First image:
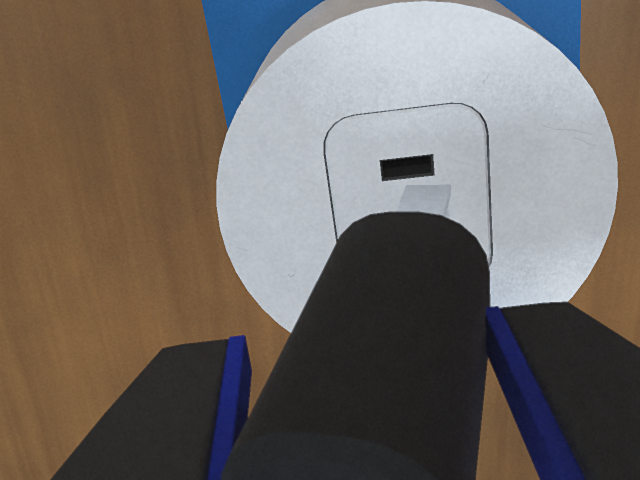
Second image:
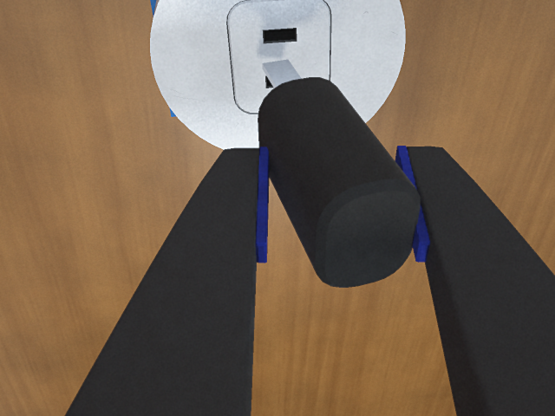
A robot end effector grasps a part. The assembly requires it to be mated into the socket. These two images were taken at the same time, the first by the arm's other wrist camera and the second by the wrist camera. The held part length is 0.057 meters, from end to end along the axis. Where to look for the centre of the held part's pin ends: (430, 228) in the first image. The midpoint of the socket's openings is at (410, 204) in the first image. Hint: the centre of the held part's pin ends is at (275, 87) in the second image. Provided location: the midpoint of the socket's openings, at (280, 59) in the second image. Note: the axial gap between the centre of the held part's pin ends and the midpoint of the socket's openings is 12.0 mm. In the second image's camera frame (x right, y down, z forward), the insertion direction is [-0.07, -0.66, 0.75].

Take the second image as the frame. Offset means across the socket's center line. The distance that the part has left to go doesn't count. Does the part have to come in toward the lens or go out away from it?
in
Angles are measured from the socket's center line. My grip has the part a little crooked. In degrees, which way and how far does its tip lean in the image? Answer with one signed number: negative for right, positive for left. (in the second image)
13°
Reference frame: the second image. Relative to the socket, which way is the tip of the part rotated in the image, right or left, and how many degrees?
Left, 13 degrees
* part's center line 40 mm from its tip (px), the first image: (378, 413)
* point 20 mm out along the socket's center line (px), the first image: (420, 262)
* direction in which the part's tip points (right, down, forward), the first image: [0.26, -0.47, 0.84]
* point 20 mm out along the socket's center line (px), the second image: (287, 100)
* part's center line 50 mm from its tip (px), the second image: (354, 215)
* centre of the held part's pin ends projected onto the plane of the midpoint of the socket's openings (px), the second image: (272, 63)
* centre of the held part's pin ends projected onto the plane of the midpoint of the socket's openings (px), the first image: (424, 196)
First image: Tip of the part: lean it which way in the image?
Left
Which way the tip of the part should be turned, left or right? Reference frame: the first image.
It should be turned to the left.
